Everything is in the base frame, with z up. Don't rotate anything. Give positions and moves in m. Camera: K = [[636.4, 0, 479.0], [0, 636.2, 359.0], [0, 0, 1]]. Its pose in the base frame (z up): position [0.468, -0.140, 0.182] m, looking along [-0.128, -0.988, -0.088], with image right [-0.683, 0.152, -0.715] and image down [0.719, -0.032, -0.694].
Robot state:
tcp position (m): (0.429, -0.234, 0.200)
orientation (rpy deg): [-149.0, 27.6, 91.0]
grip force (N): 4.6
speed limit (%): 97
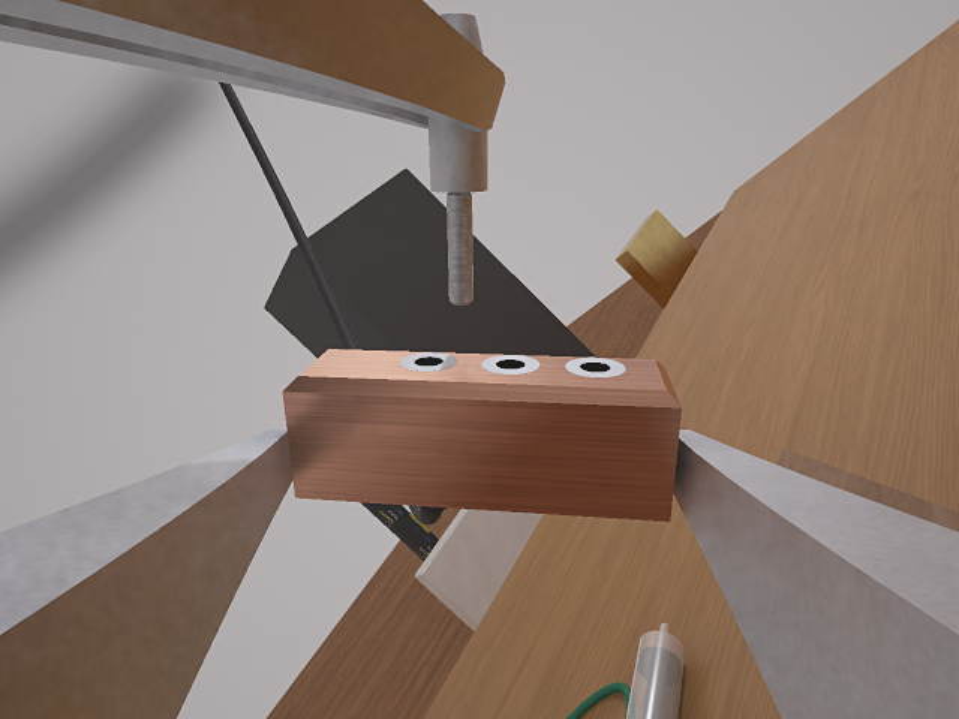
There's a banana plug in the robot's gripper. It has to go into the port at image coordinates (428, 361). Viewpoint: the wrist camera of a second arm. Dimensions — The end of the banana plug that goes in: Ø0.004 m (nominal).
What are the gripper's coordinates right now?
(0.429, -0.234, 0.200)

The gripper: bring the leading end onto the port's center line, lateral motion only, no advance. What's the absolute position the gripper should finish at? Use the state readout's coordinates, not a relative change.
(0.435, -0.228, 0.203)

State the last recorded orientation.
[-149.0, 27.6, 91.0]
